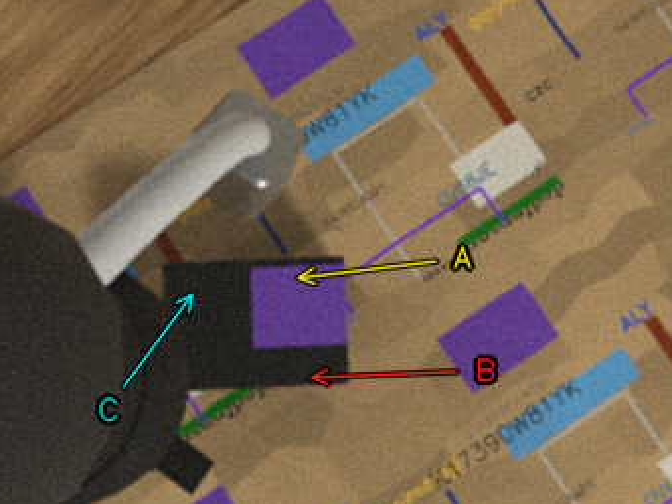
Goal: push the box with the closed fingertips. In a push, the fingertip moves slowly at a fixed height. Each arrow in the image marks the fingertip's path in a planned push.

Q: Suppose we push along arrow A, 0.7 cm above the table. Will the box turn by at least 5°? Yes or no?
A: Yes
